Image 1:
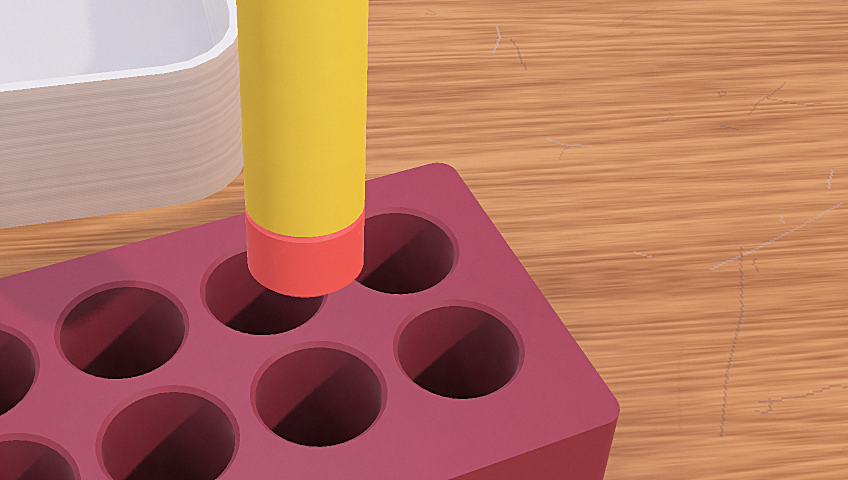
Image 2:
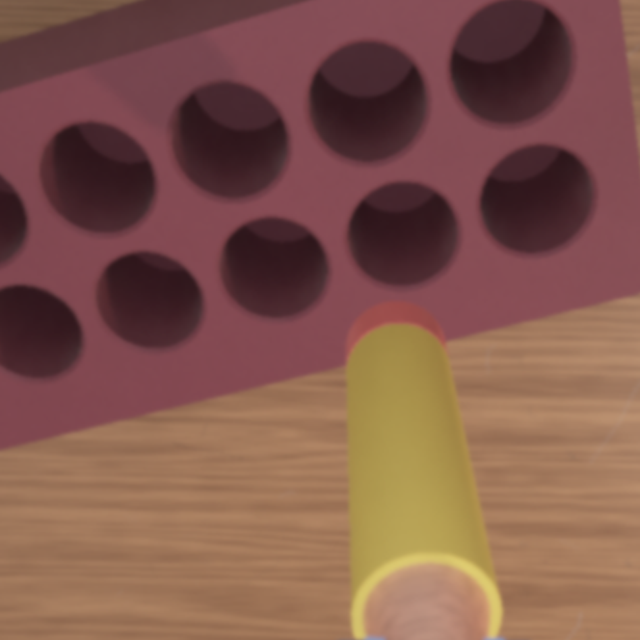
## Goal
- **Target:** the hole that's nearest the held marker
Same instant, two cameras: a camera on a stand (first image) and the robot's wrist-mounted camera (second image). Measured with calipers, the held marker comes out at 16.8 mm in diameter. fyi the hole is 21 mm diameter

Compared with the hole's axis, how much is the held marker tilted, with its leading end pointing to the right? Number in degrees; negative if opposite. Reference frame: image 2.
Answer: -1
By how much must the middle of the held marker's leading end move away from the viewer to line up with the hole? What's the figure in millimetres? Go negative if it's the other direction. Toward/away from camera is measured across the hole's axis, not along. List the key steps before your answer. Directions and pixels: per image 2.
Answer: Image 2: leading end at (395, 346), hole at (402, 237)
Image 1: leading end at (305, 265), hole at (319, 392)
Let g be the gap along the axis, d the offset away from image 2's camera, and s the offset to the right in image 2
s ≈ -2.8 mm
In image 2 it looks 17.7 mm out along the axis: 0.42 g + 0.91 d + 0.01 s = 17.7
In image 1 it looks 18.4 mm out along the axis: 0.63 g - 0.76 d + 0.16 s = 18.4
Solving: g = 34.3 mm, d = 3.6 mm
So: -3.6
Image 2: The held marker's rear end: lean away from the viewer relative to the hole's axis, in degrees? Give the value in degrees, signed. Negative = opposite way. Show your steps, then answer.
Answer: If it were straight, the held marker would be seen about 30° from end-on
It's seen about 22° from end-on
Its rear end leans 30 - 22 = 8° toward the viewer, so its leading end points away from the viewer
So: -8
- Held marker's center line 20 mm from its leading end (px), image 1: (304, 149)
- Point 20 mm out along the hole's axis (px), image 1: (319, 310)
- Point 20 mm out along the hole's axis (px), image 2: (406, 285)
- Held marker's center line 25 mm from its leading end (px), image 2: (402, 409)
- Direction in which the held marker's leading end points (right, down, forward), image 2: [-0.02, -0.52, 0.85]
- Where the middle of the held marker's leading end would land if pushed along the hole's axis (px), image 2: (389, 257)
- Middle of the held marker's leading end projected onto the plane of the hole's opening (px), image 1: (306, 413)
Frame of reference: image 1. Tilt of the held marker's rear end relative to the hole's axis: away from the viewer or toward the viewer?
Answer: Away
